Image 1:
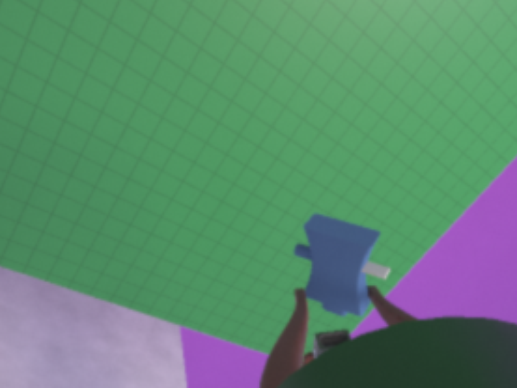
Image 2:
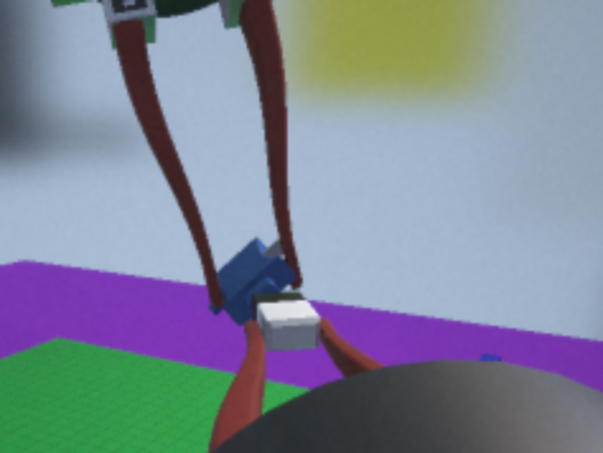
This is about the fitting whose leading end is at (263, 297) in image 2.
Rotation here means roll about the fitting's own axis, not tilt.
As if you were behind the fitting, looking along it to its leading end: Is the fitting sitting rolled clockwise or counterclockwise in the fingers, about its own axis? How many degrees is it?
31 degrees clockwise

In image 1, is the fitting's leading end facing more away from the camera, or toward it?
Away

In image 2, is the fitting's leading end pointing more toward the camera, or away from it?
Toward
